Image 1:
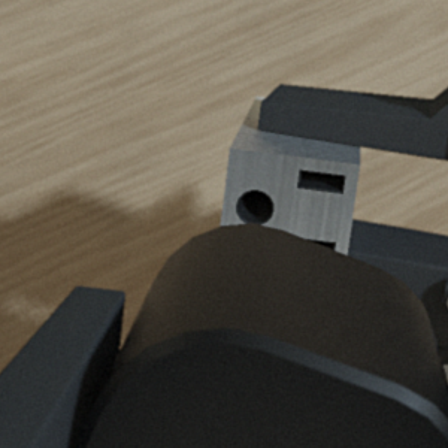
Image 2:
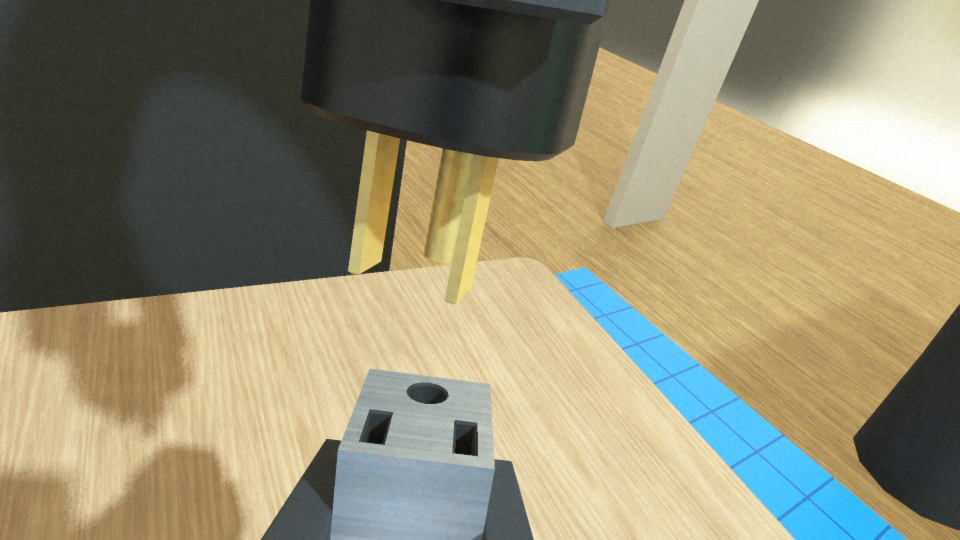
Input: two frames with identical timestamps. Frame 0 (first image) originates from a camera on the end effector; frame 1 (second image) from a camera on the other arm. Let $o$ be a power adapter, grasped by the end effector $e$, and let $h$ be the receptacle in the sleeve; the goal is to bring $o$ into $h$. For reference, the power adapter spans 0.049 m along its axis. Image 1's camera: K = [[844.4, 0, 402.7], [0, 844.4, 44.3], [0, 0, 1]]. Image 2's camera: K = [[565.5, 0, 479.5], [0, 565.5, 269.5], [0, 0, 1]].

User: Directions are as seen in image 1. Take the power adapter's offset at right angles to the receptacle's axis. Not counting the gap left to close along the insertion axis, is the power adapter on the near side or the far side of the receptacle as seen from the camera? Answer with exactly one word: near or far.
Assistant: far
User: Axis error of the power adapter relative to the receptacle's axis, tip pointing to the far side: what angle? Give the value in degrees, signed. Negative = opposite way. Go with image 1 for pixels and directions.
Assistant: 3
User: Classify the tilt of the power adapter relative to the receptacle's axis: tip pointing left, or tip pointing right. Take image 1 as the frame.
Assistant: left
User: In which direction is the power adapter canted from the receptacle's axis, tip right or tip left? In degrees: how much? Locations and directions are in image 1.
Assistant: left, 2°
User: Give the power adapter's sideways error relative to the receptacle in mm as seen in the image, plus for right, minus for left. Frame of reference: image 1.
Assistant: +3.0 mm
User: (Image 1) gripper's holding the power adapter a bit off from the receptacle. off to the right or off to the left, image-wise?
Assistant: to the right
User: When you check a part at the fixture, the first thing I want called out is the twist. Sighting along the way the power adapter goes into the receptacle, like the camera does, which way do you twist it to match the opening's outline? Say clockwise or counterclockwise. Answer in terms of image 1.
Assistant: counterclockwise
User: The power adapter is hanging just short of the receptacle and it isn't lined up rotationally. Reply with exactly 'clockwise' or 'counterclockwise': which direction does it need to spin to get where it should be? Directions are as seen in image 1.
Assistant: counterclockwise
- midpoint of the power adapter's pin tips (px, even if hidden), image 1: (291, 285)
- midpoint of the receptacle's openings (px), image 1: (288, 211)
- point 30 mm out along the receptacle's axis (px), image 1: (269, 290)
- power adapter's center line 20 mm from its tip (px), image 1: (286, 350)
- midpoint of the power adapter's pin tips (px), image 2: (425, 271)
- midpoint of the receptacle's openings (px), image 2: (424, 412)
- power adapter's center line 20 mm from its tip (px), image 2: (452, 120)
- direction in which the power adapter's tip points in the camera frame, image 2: [-0.20, 0.92, 0.32]
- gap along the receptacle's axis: 23.1 mm
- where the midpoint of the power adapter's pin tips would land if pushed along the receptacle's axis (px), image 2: (406, 420)
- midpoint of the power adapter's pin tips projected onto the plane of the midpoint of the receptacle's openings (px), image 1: (302, 226)
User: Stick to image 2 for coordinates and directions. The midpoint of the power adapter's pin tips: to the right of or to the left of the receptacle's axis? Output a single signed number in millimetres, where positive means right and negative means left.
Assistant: -2.5
